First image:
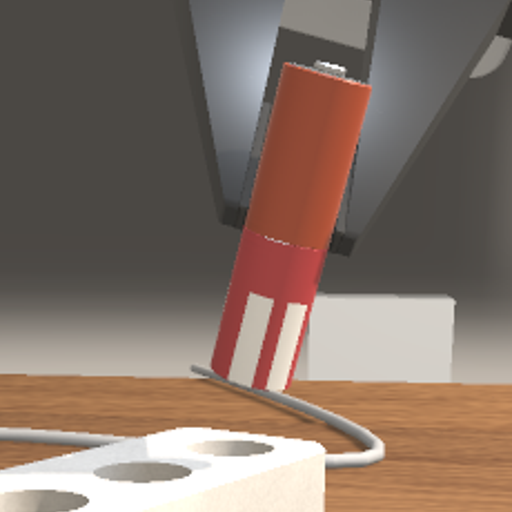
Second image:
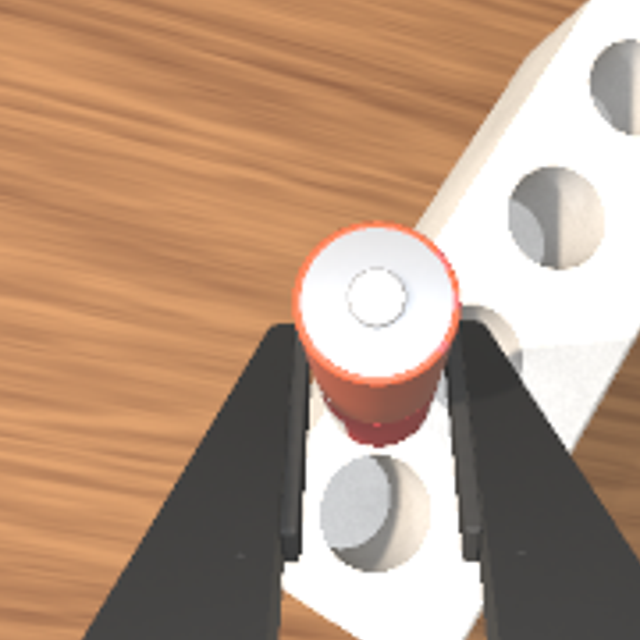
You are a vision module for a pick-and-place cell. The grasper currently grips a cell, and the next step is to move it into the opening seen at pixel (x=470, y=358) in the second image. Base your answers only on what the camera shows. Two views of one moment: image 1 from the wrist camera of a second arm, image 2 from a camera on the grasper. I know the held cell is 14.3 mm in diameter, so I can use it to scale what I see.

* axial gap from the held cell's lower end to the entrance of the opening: 16 mm
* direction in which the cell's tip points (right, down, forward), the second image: [0.03, 0.31, 0.95]

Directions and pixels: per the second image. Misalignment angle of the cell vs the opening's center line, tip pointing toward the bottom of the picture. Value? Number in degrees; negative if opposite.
10

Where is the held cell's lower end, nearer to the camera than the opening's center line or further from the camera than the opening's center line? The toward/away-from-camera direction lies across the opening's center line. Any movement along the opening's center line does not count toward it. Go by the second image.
nearer

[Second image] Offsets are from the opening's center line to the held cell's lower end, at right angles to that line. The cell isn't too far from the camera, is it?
No, it isn't.
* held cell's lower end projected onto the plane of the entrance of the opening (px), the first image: [248, 466]
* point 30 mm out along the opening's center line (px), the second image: [549, 347]
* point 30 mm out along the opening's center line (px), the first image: [140, 292]
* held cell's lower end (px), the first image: [249, 377]
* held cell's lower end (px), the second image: [378, 393]

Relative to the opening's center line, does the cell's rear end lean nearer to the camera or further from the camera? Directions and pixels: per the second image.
nearer

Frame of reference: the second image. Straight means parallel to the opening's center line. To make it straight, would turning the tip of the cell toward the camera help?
Yes
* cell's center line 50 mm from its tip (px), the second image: [376, 300]
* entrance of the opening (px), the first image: [142, 471]
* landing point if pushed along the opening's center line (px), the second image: [353, 394]

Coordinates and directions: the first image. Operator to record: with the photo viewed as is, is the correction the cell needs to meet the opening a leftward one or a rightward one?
Leftward
